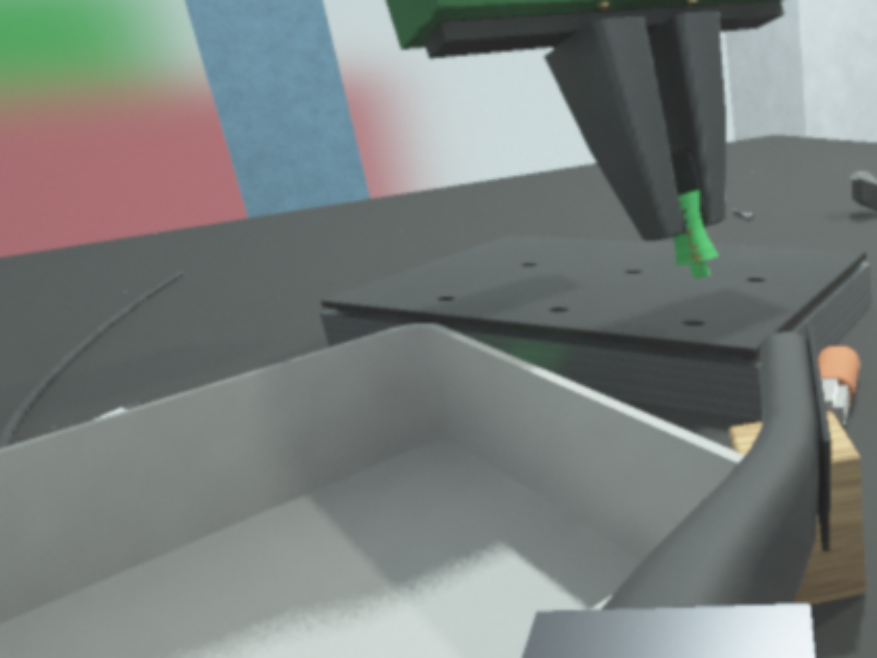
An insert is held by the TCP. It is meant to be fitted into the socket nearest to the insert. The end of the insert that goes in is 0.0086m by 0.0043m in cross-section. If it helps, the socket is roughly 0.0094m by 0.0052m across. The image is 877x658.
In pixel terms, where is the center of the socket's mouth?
[693, 323]

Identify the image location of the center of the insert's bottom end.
[701, 277]

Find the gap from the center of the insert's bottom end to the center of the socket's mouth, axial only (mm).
16.8

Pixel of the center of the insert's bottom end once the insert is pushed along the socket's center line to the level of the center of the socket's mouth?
[706, 322]

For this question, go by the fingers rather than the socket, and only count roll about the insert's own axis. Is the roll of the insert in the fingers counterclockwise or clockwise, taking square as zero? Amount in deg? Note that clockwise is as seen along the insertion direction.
Hard to tell from this view: somewhere between 22.0° clockwise and 18.0° counterclockwise. A closer look or another angle would help.

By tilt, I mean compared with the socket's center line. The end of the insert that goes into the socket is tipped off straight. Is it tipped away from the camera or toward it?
toward

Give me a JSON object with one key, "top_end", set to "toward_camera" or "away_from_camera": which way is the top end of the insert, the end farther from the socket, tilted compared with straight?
{"top_end": "away_from_camera"}

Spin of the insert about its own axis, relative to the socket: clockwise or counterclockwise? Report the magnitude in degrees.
Can't tell exactly from this view: somewhere between 33.0° clockwise and 7.0° counterclockwise. A closer look or another angle would help.

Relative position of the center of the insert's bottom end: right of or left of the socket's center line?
right

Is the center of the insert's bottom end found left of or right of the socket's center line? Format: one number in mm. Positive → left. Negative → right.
-4.7

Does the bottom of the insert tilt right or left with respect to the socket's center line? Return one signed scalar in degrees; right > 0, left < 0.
+10.8

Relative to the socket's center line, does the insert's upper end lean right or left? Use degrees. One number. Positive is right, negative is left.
-10.8

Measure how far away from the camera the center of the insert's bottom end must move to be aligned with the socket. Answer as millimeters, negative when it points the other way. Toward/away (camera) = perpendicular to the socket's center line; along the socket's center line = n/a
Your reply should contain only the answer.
+0.8
